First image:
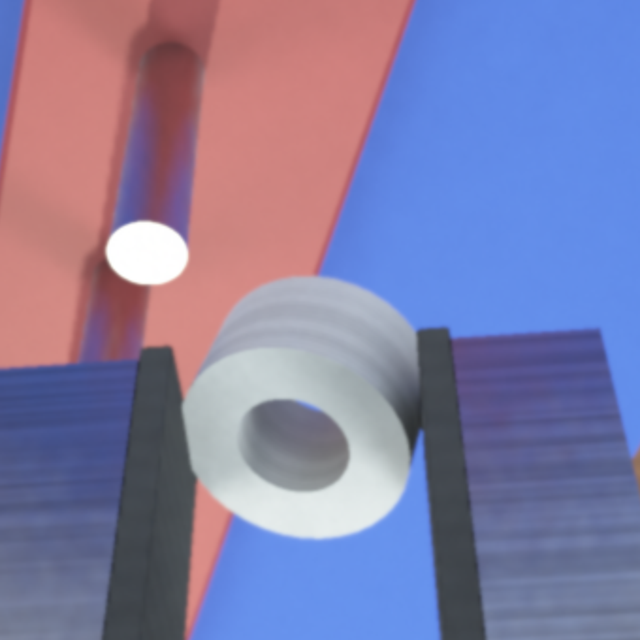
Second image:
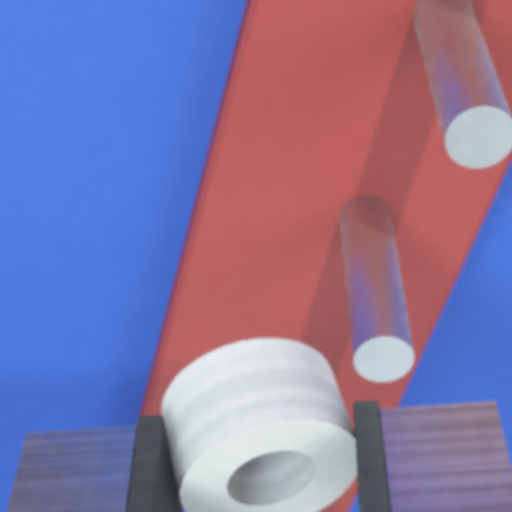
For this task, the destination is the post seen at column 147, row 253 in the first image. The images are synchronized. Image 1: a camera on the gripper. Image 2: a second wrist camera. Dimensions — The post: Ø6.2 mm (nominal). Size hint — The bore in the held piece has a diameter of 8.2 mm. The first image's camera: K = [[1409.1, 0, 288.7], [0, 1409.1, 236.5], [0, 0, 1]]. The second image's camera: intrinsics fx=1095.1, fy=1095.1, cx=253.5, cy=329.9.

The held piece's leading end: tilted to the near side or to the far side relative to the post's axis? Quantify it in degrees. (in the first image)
8° to the far side
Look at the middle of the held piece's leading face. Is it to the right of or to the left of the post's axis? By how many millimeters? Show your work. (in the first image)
Leading end at (323, 368), post at (147, 253)
Gap along the axis ≈ 9.4 mm
Pushed straight on, it lands at (322, 286)
Its miss has a component of 176.7 px right
Scale that way ≈ 12.48 px/mm
Offset = 176.7 / 12.48 = 14.2 mm
Answer: 14.2 mm right
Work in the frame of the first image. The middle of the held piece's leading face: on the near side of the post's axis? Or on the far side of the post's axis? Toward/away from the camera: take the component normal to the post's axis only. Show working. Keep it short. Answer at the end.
The first image: leading end at (323, 368), post at (147, 253)
The second image: leading end at (247, 396), post at (383, 359)
Let g be the gap along the axis, d the offset away from the first image's camera, and s the offset to the right in the first image
s ≈ 14.2 mm
In the first image it looks 6.9 mm out along the axis: 0.65 g + 0.76 d - 0.07 s = 6.9
In the second image it looks 1.8 mm out along the axis: 0.66 g - 0.73 d - 0.18 s = 1.8
Solving: g = 9.3 mm, d = 2.4 mm
Answer: Far side
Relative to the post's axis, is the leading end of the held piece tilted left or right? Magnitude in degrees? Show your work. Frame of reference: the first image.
Leading end at (323, 368)
10 mm back along its center line: (291, 449)
If it were straight, that would be at (325, 468)
The difference has a component of 35.0 px left
At about 14.26 px/mm, that's 35.0 / 14.26 = 2.5 mm
Its back end leans asin(2.5 / 10) = 14° that way, so its leading end points right
Answer: 14° right
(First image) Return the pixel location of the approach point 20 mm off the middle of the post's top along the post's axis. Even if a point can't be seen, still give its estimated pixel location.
(122, 440)
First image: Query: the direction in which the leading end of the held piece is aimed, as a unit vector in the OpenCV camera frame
[0.24, -0.49, 0.84]
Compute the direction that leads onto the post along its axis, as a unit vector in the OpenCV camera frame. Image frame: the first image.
[0.01, -0.63, 0.78]
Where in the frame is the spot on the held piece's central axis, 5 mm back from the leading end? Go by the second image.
(259, 437)
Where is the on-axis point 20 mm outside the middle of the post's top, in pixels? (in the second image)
(402, 506)
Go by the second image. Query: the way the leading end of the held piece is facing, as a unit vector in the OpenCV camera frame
[-0.23, -0.72, 0.65]
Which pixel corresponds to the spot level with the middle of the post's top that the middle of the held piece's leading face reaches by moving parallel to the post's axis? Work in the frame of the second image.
(248, 333)
